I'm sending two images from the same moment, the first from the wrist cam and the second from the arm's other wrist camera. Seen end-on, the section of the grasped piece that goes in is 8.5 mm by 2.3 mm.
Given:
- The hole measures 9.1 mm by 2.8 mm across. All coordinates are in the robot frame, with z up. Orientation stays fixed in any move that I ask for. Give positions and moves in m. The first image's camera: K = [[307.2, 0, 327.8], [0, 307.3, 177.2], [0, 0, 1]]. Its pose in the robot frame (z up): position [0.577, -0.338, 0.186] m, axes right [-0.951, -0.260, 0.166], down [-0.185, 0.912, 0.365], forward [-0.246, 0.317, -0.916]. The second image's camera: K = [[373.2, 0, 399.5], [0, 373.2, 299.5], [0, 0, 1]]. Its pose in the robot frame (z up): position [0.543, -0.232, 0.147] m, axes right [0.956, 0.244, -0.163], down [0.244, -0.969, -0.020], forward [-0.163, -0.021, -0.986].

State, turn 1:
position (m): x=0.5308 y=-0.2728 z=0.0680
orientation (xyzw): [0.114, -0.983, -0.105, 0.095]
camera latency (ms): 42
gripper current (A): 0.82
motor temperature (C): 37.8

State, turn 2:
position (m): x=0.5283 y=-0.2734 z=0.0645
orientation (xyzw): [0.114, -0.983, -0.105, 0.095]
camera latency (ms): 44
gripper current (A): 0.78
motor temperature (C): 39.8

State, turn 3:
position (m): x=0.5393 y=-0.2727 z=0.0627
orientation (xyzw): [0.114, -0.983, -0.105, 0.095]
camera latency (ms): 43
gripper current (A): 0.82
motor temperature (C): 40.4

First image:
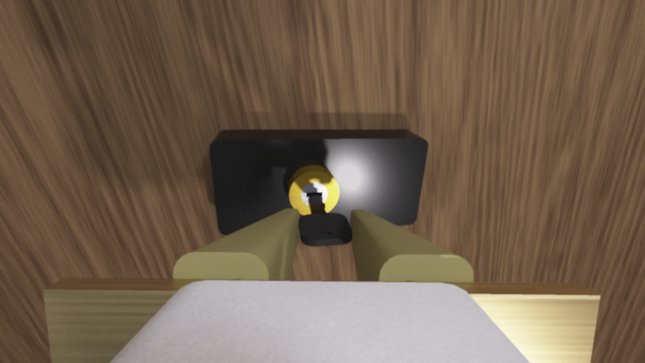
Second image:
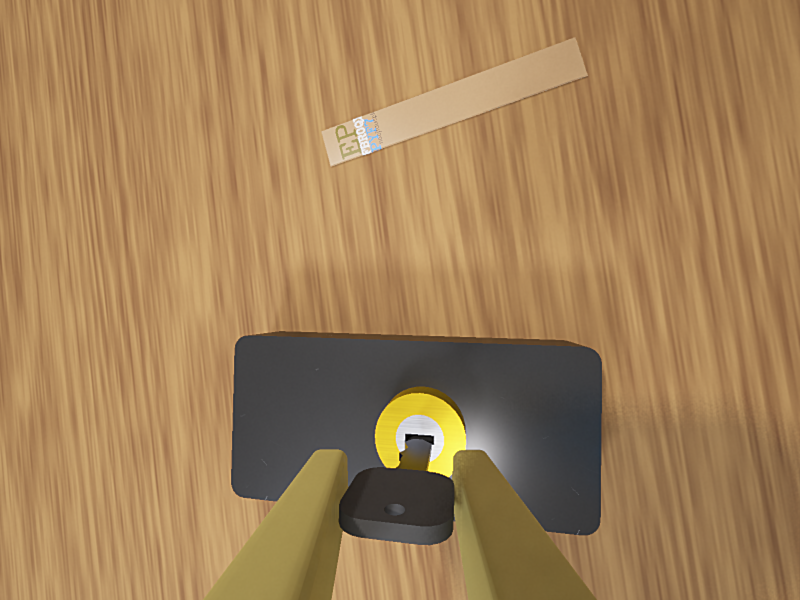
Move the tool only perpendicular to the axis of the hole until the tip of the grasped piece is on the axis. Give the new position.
x=0.5394 y=-0.2727 z=0.0627
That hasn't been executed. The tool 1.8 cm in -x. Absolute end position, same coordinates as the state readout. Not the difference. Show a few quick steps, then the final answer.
Now at x=0.5393 y=-0.2727 z=0.0627
Move by x=-0.0180 y=0.0000 z=0.0000
x: 0.5393 - 0.0180 = 0.5213
y: -0.2727 + 0.0000 = -0.2727
z: 0.0627 + 0.0000 = 0.0627
Answer: x=0.5213 y=-0.2727 z=0.0627
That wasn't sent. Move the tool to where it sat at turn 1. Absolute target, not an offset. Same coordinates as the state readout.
x=0.5308 y=-0.2728 z=0.0680
